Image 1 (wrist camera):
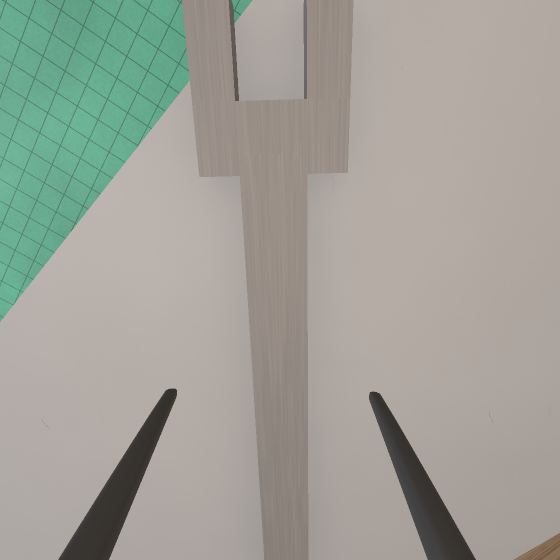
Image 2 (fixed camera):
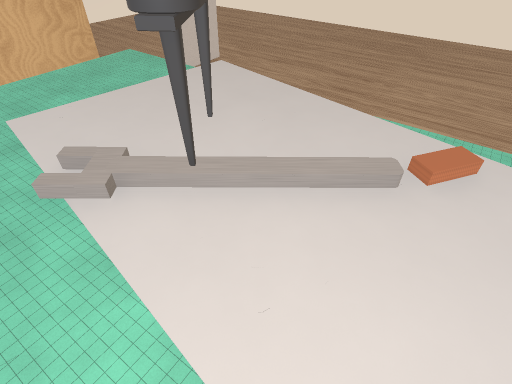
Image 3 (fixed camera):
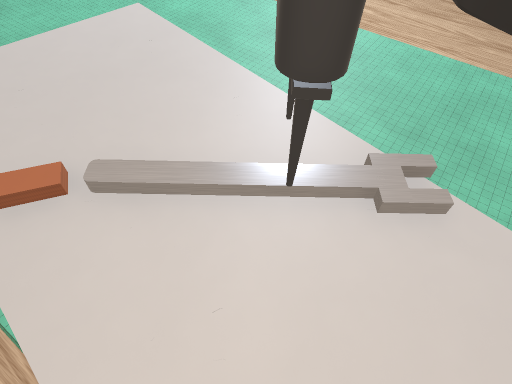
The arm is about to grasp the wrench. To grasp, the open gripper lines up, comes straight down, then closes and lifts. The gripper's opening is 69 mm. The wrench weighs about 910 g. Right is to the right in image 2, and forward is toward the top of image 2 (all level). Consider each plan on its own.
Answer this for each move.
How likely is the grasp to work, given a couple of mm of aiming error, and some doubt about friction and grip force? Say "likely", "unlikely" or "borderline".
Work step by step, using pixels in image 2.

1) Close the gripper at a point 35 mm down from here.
Open fingertips: [199, 201] and [213, 151]
Their height above the table: 6 mm
Way in: clear.
The fingers overlap it by 8 mm from their tips.
Width at the pads: 24 mm
Once gripped, the pads press on it head-on.
Weight: about 910 g
Center of mass: [209, 171], 2 mm horizontally from the middle of where it's gripped
The pads can hold that.
Answer: likely

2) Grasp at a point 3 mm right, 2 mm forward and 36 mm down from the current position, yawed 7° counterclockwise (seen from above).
Open fingertips: [212, 150] and [209, 200]
Their height above the table: 6 mm
Way in: clear.
The fingers overlap it by 9 mm from their tips.
Width at the pads: 24 mm
Once gripped, the pads press on it about 5° from head-on.
Weight: about 910 g
Center of mass: [209, 171], 2 mm horizontally from the middle of where it's gripped
The pads can hold that.
Answer: likely

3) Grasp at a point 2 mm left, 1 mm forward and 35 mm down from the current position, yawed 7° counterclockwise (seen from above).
Open fingertips: [206, 151] and [202, 200]
Their height above the table: 6 mm
Way in: clear.
The fingers overlap it by 8 mm from their tips.
Width at the pads: 24 mm
Once gripped, the pads press on it head-on.
Weight: about 910 g
Center of mass: [209, 171], 5 mm horizontally from the middle of where it's gripped
The pads can hold that.
Answer: likely

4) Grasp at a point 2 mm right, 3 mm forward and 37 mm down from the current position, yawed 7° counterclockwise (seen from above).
Open fingertips: [211, 152] and [208, 201]
Their height above the table: 4 mm
Way in: clear.
The fingers overlap it by 10 mm from their tips.
Width at the pads: 24 mm
Once gripped, the pads press on it about 5° from head-on.
Weight: about 910 g
Center of mass: [209, 171], 1 mm horizontally from the middle of where it's gripped
The pads can hold that.
Answer: likely

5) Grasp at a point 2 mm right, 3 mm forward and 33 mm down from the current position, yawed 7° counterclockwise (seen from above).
Open fingertips: [210, 148] and [207, 197]
Their height above the table: 8 mm
Way in: clear.
The fingers overlap it by 6 mm from their tips.
Width at the pads: 24 mm
Once gripped, the pads press on it about 5° from head-on.
Weight: about 910 g
Center of mass: [209, 171], 1 mm horizontally from the middle of where it's gripped
The pads can hold that.
Answer: likely

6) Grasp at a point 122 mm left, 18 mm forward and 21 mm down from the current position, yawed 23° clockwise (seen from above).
Open fingertips: [27, 168] and [96, 129]
Their height above the table: 20 mm
Way in: clear.
Between the pads: nothing. They close 6 mm short of it.
Answer: unlikely
